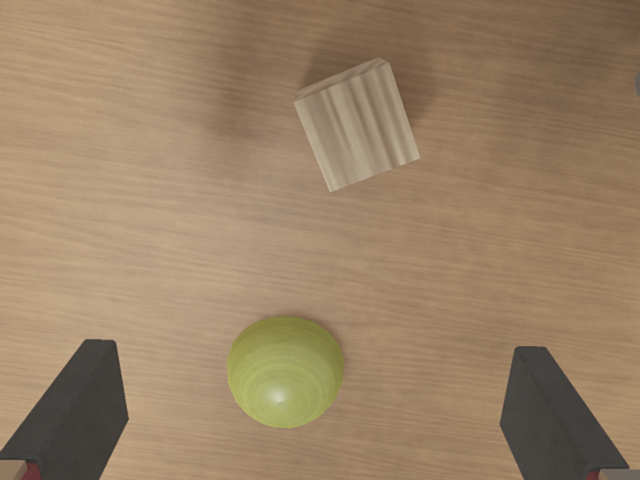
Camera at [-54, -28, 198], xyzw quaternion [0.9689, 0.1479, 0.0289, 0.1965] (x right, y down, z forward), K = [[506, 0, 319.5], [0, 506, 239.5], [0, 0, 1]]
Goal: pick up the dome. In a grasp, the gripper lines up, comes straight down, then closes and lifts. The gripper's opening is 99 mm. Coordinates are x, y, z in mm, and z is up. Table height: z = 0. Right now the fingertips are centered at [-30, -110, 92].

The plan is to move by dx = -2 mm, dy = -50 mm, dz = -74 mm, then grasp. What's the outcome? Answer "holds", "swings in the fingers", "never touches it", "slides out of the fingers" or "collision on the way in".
slides out of the fingers
